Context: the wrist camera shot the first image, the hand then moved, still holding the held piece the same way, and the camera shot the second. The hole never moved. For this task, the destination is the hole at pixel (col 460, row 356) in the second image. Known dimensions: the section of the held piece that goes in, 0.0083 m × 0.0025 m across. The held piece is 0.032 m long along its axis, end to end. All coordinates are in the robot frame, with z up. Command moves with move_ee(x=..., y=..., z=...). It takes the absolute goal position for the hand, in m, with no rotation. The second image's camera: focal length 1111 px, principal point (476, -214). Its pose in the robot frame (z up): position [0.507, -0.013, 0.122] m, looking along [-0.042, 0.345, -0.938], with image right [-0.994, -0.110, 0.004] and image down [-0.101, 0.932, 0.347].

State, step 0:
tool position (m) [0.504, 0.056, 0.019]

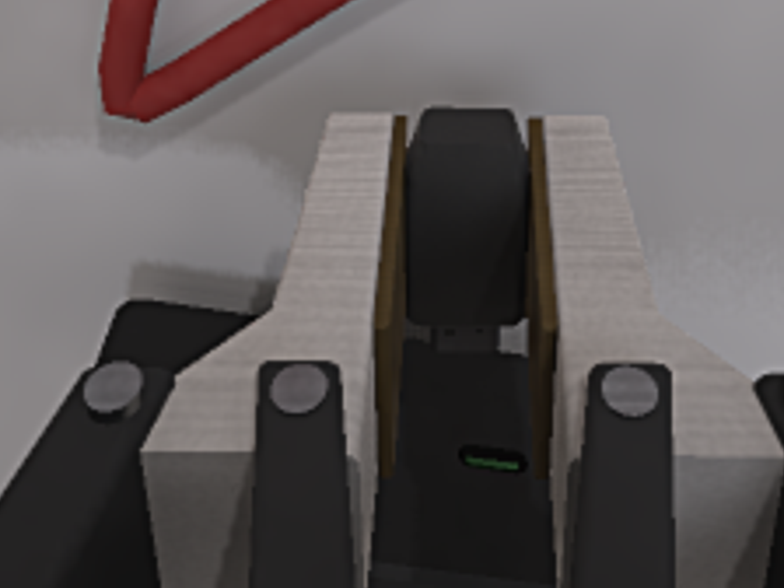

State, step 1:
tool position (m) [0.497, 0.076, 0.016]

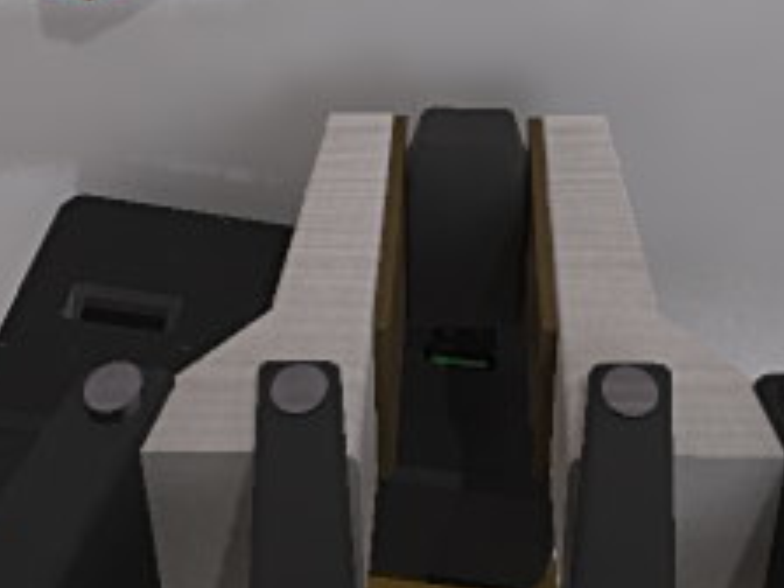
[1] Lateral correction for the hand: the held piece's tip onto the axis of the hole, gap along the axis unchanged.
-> move_ee(x=0.497, y=0.076, z=0.016)
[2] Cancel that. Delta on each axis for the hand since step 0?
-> [-0.007, 0.020, -0.003]
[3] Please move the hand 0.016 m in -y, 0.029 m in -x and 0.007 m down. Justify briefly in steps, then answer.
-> Now at [0.497, 0.076, 0.016]
Move by [-0.029, -0.016, -0.007]
x: 0.497 - 0.029 = 0.468
y: 0.076 - 0.016 = 0.060
z: 0.016 - 0.007 = 0.009
Answer: move_ee(x=0.468, y=0.060, z=0.009)
